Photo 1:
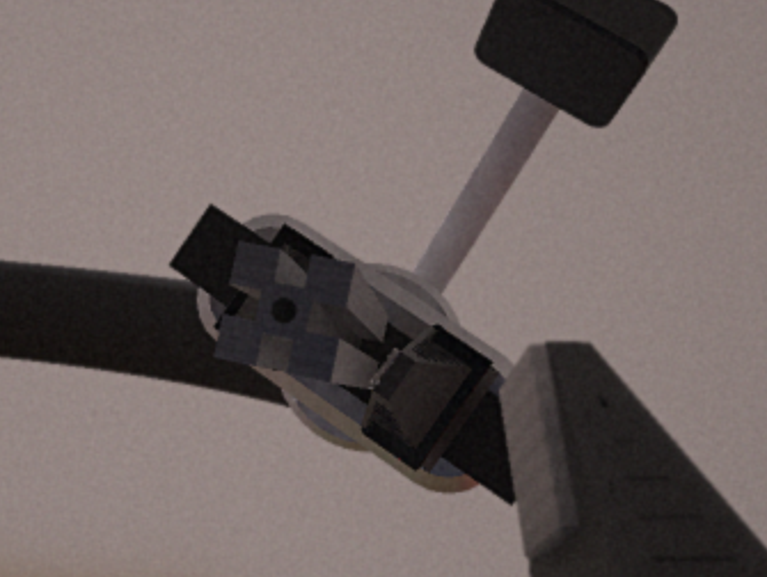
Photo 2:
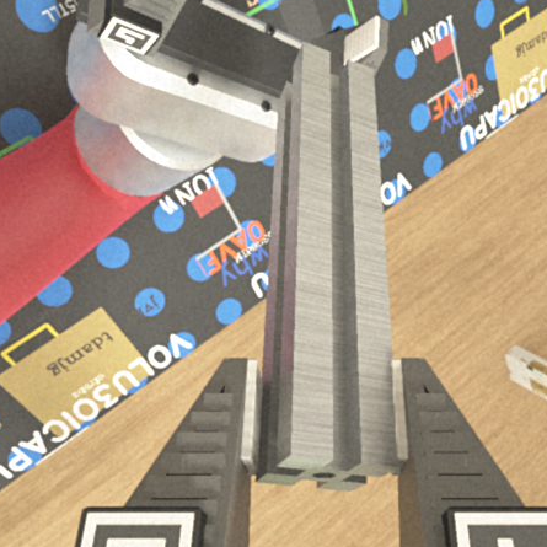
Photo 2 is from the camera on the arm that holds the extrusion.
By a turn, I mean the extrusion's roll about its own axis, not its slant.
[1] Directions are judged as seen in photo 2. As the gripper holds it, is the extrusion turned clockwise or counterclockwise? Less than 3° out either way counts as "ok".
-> clockwise
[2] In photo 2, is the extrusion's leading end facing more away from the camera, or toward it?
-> away
